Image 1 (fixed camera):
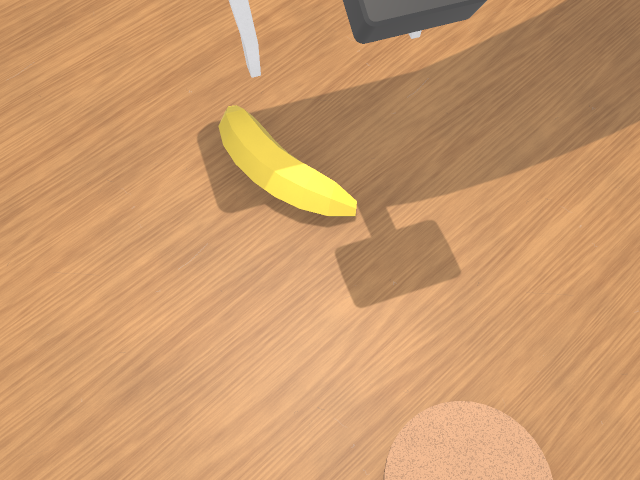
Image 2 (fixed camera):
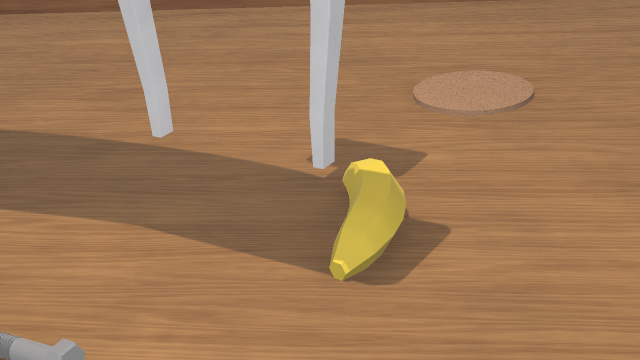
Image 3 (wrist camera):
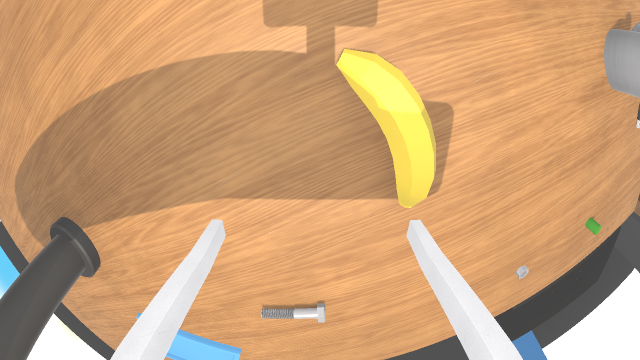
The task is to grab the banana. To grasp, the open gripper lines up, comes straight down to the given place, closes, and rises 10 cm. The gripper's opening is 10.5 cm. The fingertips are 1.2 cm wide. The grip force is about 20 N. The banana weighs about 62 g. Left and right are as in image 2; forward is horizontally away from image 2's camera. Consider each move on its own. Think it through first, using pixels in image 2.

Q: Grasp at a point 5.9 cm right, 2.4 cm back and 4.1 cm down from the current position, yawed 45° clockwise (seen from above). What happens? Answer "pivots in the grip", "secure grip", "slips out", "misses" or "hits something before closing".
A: Open fingertips: (327, 189) and (376, 271)
Their height above the table: 1.7 cm
Way in: clear.
The fingers overlap it by 1.1 cm from their tips.
They meet a corner or a slope.
That's too steep for friction to hold.
Answer: slips out

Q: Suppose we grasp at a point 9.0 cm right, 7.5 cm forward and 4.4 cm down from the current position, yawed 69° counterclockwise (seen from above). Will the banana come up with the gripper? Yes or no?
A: Open fingertips: (329, 182) and (453, 136)
Their height above the table: 1.4 cm
Way in: clear.
The fingers overlap it by 1.0 cm from their tips.
They only catch its edge, so the first finger pushes it aside.
Answer: No

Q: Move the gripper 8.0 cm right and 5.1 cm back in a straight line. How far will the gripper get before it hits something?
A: Path of the gripper's tip: (239, 148) to (388, 177)
Height above the table: 5.8 cm to 5.8 cm
Nothing is in the way.
Answer: All the way

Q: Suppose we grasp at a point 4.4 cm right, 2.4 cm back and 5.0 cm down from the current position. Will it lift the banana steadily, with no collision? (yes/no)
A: Open fingertips: (247, 225) and (407, 263)
Their height above the table: 0.8 cm
Way in: clear.
The fingers overlap it by 1.8 cm from their tips.
Width at the pads: 2.8 cm
Once gripped, the pads press on it about 10° from head-on.
Weight: about 62 g
Center of mass: (370, 206), 4.5 cm horizontally from the middle of where it's gripped
The pads can hold that.
Answer: yes

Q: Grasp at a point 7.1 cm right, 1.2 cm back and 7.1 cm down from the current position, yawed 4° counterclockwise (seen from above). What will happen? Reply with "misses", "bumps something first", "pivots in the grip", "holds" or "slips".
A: Open fingertips: (294, 246) and (459, 279)
Their height above the table: -1.3 cm
Way in: a finger hits the table at (462, 255).
Answer: bumps something first
